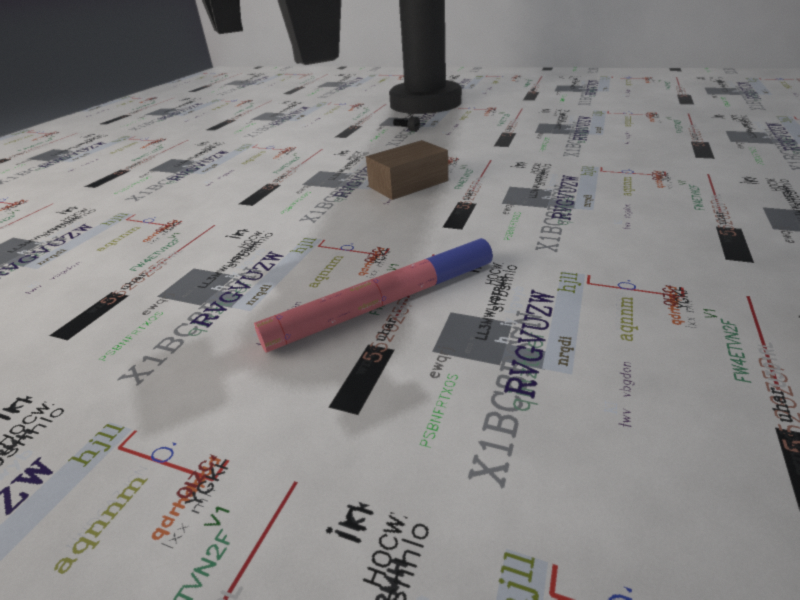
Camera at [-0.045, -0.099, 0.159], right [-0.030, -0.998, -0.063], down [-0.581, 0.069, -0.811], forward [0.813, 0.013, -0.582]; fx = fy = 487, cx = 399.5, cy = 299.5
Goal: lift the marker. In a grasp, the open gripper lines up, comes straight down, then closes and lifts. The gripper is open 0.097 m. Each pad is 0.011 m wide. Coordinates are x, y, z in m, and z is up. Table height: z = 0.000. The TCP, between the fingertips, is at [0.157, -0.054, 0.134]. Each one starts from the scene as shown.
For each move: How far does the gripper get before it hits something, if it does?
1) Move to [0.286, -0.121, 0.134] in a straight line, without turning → All the way
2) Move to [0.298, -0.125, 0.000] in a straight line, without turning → About 0.167 m
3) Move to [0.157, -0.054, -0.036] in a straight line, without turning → About 0.135 m
